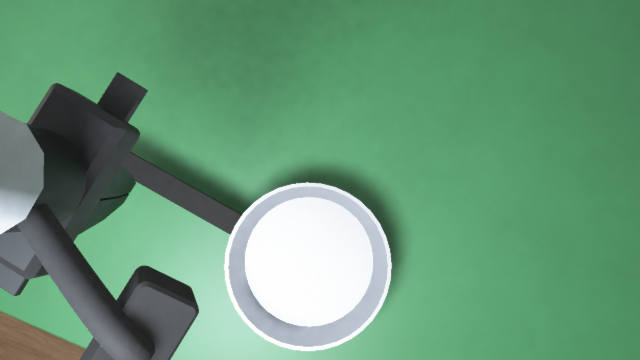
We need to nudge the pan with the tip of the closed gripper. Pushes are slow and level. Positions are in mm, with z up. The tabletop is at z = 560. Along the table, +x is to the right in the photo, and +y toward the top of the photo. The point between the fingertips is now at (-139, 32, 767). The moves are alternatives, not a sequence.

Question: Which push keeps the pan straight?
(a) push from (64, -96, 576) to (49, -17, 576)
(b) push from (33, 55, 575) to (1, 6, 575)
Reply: (b)

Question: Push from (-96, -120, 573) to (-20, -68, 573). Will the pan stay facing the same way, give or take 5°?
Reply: No

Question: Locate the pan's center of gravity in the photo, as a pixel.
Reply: (300, 258)

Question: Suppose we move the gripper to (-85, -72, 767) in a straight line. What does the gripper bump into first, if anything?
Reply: Nothing

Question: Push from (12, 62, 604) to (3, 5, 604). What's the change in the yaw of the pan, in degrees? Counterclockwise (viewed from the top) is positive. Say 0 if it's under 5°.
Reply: -10

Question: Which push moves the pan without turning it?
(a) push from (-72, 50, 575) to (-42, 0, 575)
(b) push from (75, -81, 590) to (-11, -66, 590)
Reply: (a)
